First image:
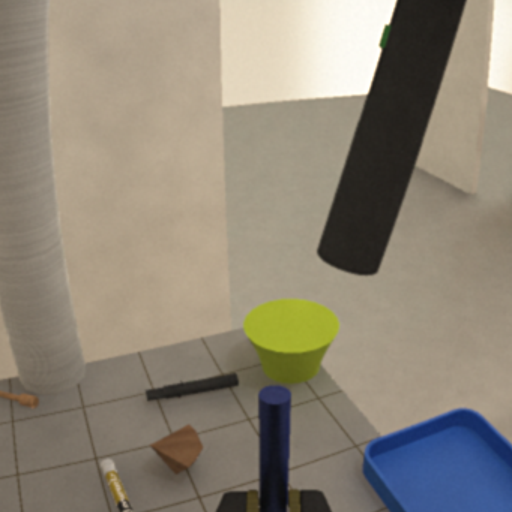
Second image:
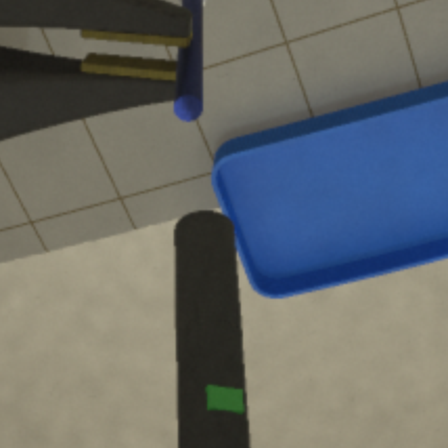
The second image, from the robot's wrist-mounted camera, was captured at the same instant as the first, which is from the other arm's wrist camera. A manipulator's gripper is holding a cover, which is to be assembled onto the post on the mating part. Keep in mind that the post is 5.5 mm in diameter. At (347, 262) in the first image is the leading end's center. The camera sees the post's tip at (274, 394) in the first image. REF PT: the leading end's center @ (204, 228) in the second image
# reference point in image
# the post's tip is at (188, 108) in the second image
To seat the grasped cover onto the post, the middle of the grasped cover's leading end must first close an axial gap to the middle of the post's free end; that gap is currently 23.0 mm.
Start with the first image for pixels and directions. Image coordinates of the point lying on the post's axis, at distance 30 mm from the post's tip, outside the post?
(277, 227)
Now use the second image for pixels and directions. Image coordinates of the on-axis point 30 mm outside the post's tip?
(185, 195)
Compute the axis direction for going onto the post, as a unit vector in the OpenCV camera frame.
[-0.02, -0.41, 0.91]
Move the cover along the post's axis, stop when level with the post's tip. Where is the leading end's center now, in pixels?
(203, 160)
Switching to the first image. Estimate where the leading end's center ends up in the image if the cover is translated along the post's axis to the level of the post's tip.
(338, 382)
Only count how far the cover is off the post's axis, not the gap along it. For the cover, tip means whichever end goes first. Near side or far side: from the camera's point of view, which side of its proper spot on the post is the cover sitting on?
Far side
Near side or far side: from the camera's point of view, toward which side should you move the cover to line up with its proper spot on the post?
Near side
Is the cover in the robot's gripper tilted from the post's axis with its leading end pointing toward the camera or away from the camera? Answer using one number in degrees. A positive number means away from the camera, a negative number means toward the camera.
-4
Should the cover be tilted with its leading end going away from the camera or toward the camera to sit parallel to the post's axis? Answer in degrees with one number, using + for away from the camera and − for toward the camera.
4
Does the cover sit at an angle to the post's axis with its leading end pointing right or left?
Left
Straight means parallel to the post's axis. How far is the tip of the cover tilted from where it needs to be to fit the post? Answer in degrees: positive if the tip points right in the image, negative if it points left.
-15°
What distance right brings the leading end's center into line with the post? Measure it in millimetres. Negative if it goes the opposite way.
-11
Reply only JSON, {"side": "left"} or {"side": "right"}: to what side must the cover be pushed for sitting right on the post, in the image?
{"side": "left"}
